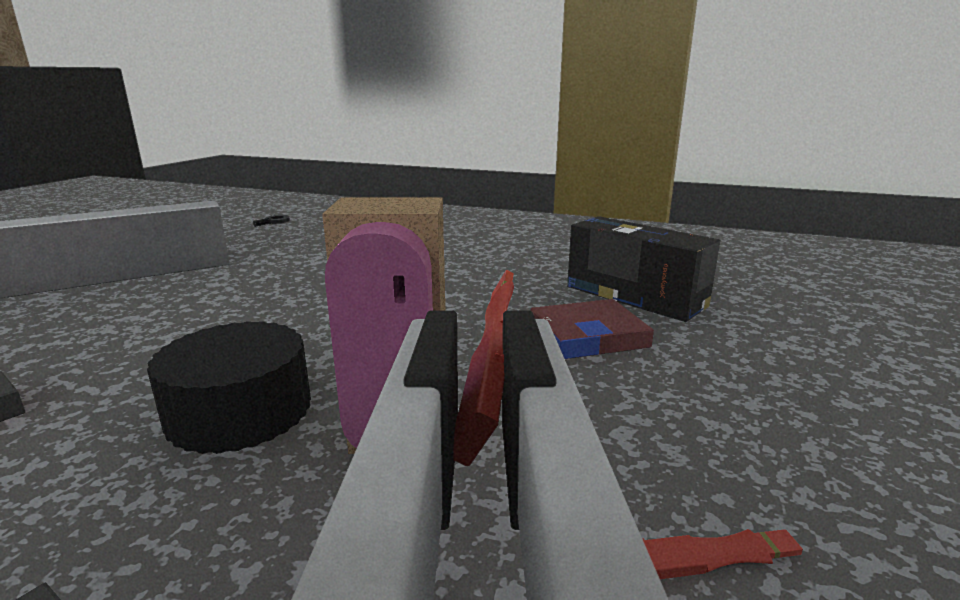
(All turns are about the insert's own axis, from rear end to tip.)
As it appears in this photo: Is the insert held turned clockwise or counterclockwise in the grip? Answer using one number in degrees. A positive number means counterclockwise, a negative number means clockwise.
-27
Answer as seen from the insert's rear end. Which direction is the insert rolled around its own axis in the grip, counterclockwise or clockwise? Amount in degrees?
clockwise, 27°
